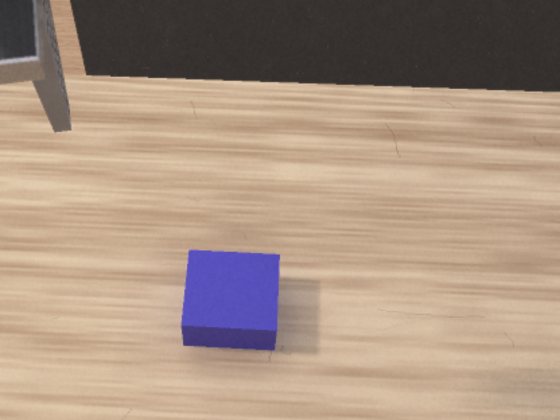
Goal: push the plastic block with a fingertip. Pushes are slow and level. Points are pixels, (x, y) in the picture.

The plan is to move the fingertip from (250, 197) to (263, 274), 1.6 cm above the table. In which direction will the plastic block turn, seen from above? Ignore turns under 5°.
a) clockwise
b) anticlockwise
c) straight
a
